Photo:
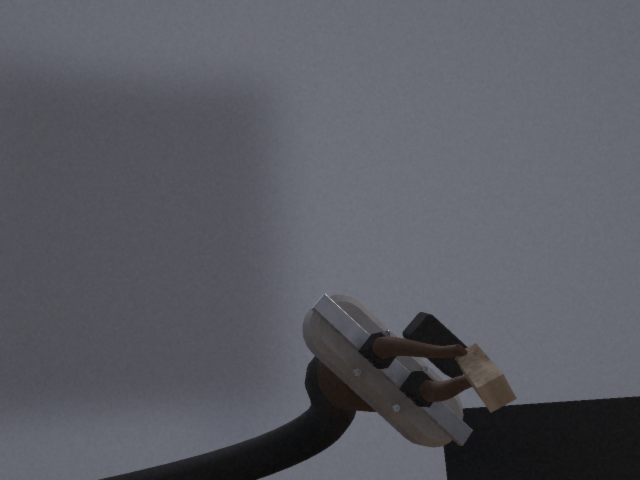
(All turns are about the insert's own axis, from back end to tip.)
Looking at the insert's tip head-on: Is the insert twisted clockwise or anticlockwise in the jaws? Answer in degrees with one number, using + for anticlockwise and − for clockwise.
-17
